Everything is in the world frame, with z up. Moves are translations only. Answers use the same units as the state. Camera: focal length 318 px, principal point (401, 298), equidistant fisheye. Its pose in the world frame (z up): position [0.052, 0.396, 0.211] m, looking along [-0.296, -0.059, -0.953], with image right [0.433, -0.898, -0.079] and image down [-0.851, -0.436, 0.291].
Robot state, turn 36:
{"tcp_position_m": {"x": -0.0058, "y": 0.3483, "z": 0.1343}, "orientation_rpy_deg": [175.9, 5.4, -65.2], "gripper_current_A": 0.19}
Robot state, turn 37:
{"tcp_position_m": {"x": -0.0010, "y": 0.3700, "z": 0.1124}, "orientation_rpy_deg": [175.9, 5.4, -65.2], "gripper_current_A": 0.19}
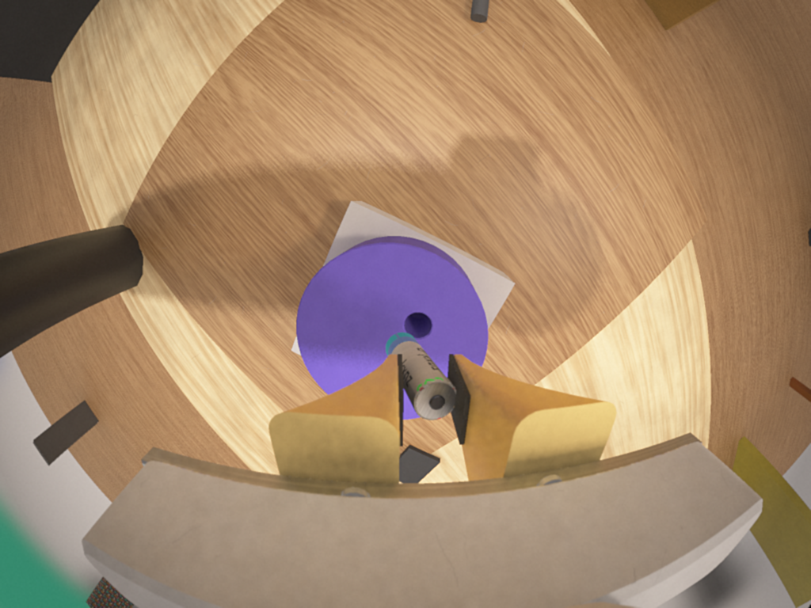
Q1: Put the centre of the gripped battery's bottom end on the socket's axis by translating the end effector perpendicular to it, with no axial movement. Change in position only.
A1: {"x": 0.0019, "y": -0.0064, "z": 0.0000}
